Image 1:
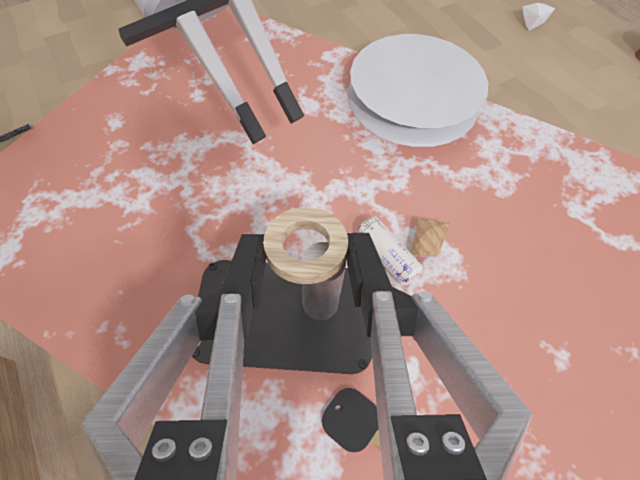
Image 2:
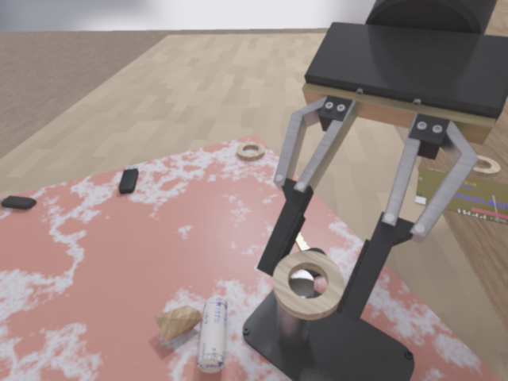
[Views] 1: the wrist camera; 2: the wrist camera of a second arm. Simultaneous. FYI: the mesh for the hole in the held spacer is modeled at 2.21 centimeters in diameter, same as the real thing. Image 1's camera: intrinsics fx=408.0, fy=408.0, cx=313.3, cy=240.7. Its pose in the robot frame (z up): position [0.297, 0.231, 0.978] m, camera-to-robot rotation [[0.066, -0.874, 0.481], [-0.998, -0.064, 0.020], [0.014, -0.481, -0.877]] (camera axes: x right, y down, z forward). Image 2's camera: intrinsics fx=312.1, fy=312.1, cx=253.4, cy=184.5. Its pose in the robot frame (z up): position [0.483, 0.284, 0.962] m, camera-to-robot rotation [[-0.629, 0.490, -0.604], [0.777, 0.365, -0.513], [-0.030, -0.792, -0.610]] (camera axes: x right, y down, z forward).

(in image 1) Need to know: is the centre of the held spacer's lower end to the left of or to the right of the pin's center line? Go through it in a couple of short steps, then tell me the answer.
Bottom at [305, 248], pin at [323, 261]
Gap along the axis ≈ 7.7 mm
Pushed straight on, it lands at [305, 255]
Its miss has a component of 18.0 px to the left
Scale that way ≈ 2.07 px/mm
Offset = 18.0 / 2.07 = 8.7 mm
So: Left
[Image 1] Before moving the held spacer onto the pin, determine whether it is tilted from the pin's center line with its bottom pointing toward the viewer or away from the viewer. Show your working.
Bottom at [305, 248]
10 mm back along its center line: [306, 235]
If it were straight, that would be at [305, 237]
The difference has a component of 1.9 px away from the viewer
At about 1.94 px/mm, that's 1.9 / 1.94 = 1.0 mm
Its rear end leans asin(1.0 / 10) = 6° that way, so its bottom points toward the viewer
So: Toward
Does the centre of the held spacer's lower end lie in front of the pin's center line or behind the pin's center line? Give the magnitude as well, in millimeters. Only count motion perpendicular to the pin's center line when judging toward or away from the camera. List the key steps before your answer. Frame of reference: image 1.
Image 1: bottom at [305, 248], pin at [323, 261]
Image 2: bottom at [307, 286], pin at [296, 283]
Let g be the gap along the axis, d the offset away from image 1's camera, and s the offset to the right in image 1
s ≈ -8.7 mm
In image 1 it looks 5.5 mm out along the axis: 0.44 g + 0.9 d + 0.05 s = 5.5
In image 2 it looks -0.8 mm out along the axis: 0.58 g - 0.73 d + 0.37 s = -0.8
Solving: g = 7.7 mm, d = 2.8 mm
So: Behind, 2.8 mm
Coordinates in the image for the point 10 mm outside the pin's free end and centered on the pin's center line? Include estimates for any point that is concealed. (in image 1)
[324, 251]
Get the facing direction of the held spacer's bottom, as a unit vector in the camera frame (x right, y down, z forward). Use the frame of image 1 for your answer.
[-0.02, 0.57, 0.82]
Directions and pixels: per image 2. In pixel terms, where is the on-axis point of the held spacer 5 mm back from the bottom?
[307, 281]
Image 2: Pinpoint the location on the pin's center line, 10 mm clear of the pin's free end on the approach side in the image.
[297, 272]
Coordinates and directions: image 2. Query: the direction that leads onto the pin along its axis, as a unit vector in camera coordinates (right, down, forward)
[0.03, 0.79, 0.61]
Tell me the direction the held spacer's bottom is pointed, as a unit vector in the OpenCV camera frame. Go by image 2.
[0.09, 0.74, 0.67]
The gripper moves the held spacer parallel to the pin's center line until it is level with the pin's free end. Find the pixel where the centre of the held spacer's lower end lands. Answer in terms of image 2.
[306, 294]
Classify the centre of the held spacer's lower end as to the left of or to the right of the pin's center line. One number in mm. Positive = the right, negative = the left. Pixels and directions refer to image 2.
6.7
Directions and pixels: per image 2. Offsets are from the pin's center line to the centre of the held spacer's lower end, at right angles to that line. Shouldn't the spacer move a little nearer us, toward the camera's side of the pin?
No
